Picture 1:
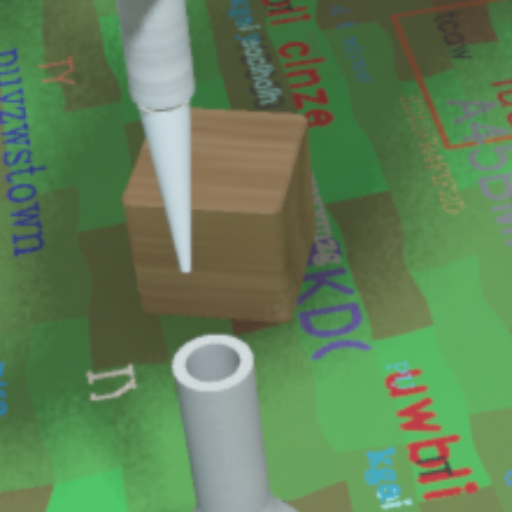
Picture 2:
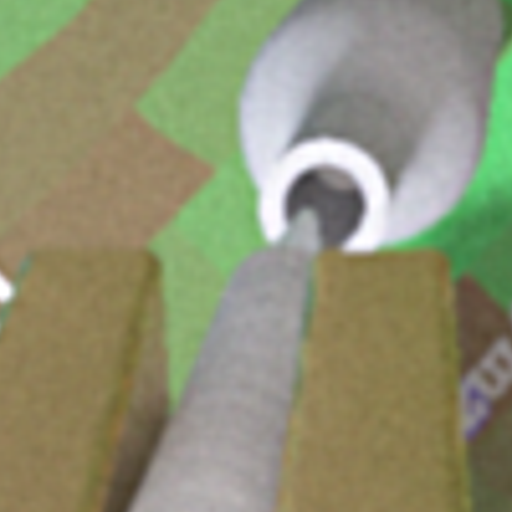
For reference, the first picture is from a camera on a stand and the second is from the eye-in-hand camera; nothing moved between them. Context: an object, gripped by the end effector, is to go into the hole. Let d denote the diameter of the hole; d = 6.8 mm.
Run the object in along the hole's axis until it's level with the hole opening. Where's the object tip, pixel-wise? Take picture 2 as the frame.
[325, 178]

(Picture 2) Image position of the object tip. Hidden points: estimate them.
[307, 217]

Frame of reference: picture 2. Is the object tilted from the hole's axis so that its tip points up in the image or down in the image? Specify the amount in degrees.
0°

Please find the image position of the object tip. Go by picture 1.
[185, 269]

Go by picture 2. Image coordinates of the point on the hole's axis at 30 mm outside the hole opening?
[282, 302]

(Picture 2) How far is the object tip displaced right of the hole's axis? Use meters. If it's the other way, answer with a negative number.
0.0001

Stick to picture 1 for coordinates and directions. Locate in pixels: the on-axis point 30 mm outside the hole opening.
[183, 167]

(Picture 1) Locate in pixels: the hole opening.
[212, 362]

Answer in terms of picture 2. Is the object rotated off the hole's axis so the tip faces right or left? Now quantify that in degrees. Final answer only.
Left, 2°

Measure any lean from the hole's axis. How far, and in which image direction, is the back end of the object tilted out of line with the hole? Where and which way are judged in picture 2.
2° to the right

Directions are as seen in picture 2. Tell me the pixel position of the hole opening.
[324, 206]

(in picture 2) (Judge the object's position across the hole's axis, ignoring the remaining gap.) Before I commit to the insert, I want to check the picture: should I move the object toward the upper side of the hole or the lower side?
Move it toward the lower side in the picture.

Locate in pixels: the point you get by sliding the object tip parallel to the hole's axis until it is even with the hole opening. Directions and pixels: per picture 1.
[199, 355]

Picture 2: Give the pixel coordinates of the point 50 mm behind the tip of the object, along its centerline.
[240, 425]

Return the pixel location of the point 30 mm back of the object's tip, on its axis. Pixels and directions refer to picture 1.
[157, 48]
